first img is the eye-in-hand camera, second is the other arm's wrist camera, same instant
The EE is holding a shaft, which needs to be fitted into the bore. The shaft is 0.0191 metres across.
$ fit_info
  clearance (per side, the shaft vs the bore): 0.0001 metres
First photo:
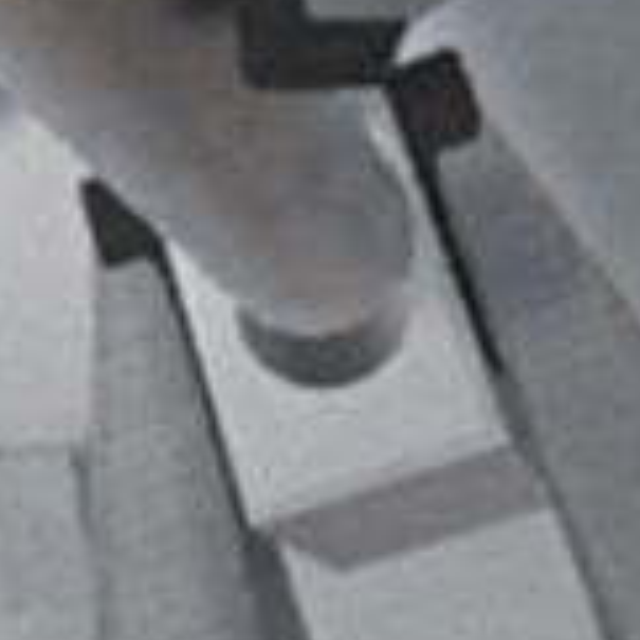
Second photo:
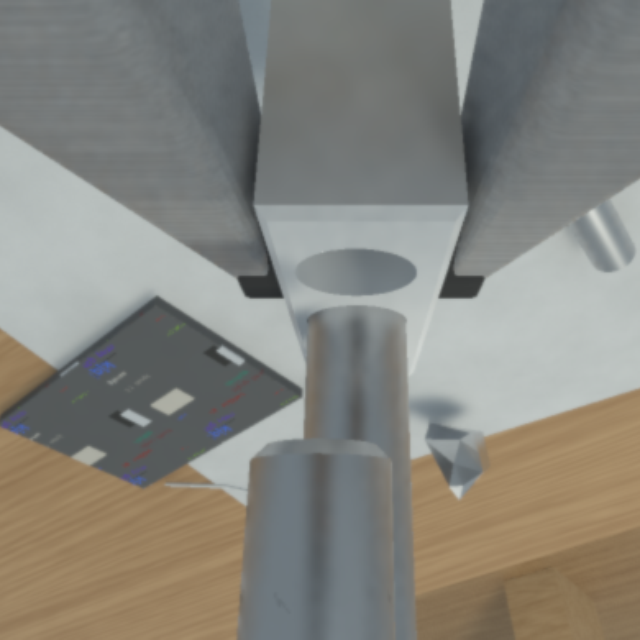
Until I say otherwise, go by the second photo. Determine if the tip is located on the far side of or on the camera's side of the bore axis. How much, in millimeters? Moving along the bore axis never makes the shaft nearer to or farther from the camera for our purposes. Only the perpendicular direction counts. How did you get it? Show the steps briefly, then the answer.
The second photo: tip at [321, 446], bore at [356, 274]
The first photo: tip at [317, 238], bore at [322, 298]
Let g be the gap along the axis, d the offset away from the second photo's camera, and s the offset to the right in the second photo
s ≈ -4.7 mm
In the second photo it looks 23.5 mm out along the axis: 0.92 g + 0.38 d + 0.01 s = 23.5
In the first photo it looks 4.4 mm out along the axis: 0.3 g + 0.86 d + 0.41 s = 4.4
Solving: g = 26.4 mm, d = -1.8 mm
So: Camera's side, 1.8 mm
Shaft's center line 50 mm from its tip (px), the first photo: [169, 61]
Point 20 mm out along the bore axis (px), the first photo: [279, 251]
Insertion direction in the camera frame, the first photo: [0.34, 0.40, 0.85]
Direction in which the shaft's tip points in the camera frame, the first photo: [0.34, 0.40, 0.85]
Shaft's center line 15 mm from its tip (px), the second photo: [318, 570]
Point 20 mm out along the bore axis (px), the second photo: [355, 402]
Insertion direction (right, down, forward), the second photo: [0.00, -0.90, 0.43]
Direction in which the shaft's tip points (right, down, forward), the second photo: [0.00, -0.90, 0.43]
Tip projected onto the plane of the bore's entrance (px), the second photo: [326, 269]
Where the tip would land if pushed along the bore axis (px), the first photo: [370, 302]
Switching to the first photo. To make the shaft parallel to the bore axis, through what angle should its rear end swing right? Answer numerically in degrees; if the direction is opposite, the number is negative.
0
